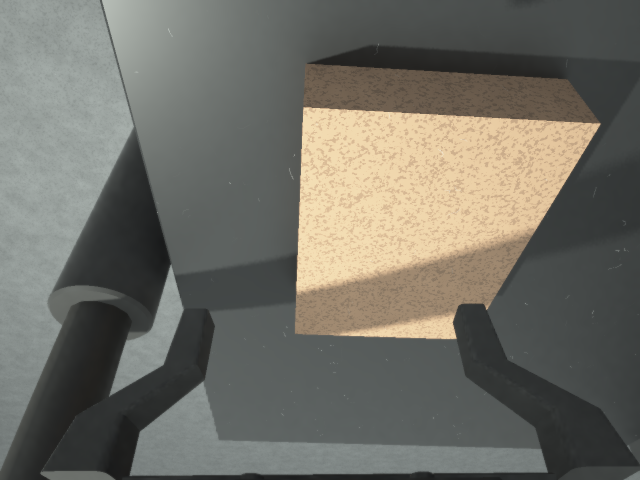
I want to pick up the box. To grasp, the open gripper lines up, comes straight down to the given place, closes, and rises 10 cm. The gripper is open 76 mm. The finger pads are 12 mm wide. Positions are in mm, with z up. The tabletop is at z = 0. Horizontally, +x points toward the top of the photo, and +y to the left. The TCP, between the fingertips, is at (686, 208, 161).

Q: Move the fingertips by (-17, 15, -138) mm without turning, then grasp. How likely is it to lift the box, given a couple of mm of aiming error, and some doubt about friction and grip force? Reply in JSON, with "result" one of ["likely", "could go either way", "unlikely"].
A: {"result": "unlikely"}
